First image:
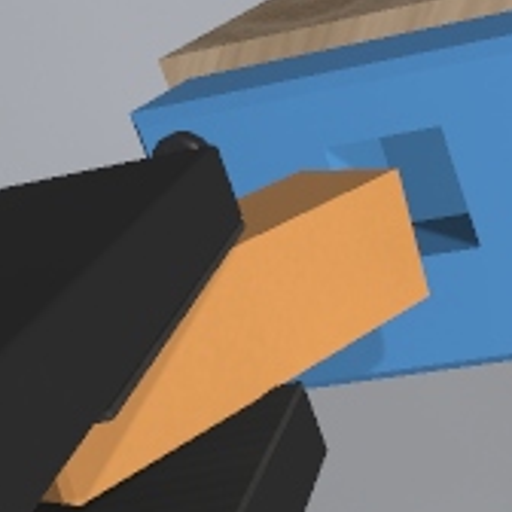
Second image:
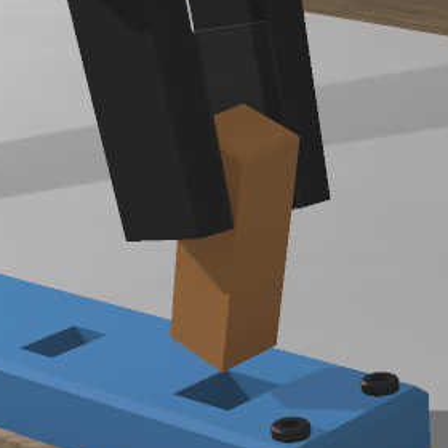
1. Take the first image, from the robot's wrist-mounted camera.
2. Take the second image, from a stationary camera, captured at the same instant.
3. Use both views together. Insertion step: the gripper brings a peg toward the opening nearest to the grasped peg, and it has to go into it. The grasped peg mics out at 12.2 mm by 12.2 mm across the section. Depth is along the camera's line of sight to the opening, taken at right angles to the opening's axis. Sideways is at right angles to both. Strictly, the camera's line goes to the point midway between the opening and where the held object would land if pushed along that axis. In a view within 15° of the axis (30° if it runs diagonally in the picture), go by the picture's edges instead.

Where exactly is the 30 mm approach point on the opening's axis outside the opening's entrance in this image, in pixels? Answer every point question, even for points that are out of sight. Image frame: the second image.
(211, 214)

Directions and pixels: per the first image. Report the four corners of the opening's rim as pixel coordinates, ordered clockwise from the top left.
(323, 148), (440, 125), (480, 247), (365, 266)

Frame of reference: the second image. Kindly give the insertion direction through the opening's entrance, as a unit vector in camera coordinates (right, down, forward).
[0.06, 0.91, 0.40]

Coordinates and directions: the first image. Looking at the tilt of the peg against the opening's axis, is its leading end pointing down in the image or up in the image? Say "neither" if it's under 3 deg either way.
Down

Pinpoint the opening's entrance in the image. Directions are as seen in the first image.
(402, 197)

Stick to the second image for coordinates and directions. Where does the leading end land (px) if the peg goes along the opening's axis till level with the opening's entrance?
(227, 389)

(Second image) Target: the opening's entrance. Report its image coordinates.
(227, 389)

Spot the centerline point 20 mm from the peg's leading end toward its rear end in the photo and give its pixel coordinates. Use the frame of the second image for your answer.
(232, 240)

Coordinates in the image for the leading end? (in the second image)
(223, 344)

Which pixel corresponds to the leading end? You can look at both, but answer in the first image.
(368, 230)

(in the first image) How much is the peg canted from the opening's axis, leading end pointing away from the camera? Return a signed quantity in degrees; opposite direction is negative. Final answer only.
-12.4

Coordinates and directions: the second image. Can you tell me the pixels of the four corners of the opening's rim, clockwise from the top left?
(172, 394), (226, 369), (281, 385), (228, 410)

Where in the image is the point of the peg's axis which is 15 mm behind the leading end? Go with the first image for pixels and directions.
(249, 292)

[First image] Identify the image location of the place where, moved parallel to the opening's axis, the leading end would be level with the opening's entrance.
(402, 197)

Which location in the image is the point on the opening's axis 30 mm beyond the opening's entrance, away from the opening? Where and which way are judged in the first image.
(254, 339)

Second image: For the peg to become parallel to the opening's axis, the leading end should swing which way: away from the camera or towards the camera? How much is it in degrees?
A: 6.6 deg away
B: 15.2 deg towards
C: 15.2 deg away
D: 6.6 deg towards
B
